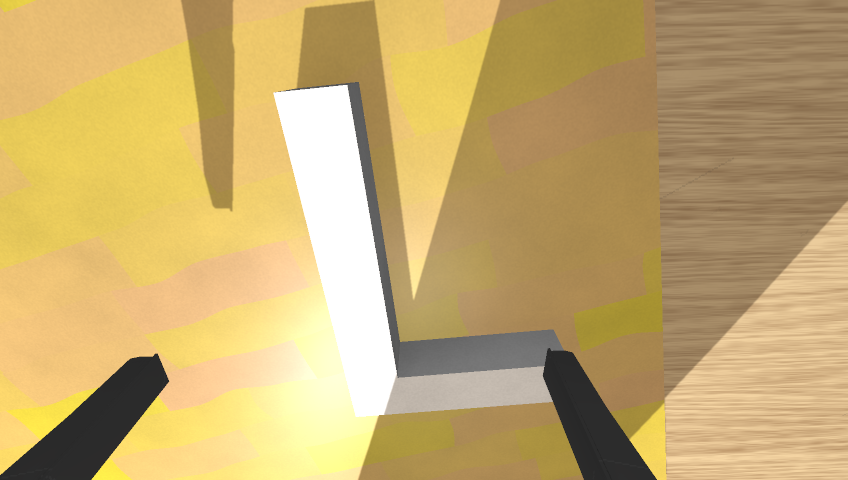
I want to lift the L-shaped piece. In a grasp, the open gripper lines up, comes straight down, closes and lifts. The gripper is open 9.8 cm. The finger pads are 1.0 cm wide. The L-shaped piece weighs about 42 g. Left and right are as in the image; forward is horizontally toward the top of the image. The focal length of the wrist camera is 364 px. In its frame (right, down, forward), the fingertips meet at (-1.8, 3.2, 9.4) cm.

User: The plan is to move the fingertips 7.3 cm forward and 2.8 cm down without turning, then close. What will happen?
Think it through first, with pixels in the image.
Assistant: Open fingertips: (145, 50) and (552, 47)
Their height above the table: 0.6 cm
Way in: clear.
Between the pads: nothing. They close 0.3 cm to the side of it.
Answer: The fingers miss it, and close on air.

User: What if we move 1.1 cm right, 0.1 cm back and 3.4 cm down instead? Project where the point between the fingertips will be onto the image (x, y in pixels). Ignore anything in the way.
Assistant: (404, 294)
